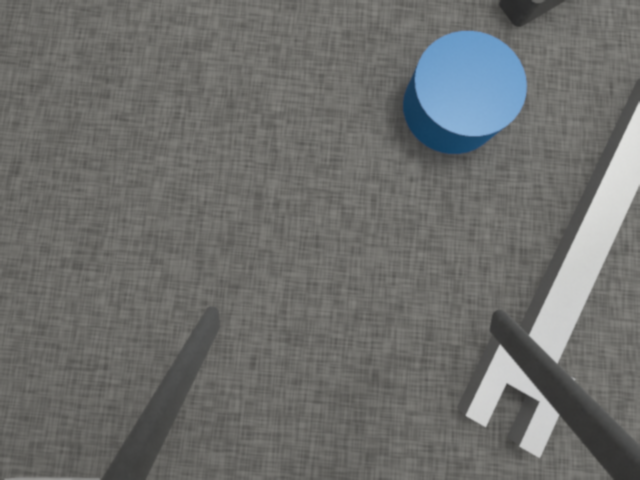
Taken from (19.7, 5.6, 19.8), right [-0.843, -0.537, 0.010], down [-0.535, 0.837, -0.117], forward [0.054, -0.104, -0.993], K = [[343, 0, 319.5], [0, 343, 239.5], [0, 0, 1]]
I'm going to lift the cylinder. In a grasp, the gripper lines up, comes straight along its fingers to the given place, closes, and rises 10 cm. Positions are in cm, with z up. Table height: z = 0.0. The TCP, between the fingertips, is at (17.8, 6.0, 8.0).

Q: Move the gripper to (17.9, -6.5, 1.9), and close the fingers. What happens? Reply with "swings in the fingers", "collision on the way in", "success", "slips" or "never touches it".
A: success

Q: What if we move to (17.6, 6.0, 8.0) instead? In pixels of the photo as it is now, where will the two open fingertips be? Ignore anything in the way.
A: (226, 321) and (495, 324)

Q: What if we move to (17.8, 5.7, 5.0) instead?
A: (244, 304) and (457, 306)

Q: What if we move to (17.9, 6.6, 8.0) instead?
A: (209, 332) and (479, 335)

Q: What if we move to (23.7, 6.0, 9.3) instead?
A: (53, 219) and (347, 223)

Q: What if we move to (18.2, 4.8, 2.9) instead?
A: (256, 281) and (442, 283)

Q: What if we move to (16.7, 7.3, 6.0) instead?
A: (240, 356) and (473, 358)

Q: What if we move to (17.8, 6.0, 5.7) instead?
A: (236, 311) and (461, 314)

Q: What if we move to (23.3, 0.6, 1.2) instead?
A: (227, 168) and (390, 170)
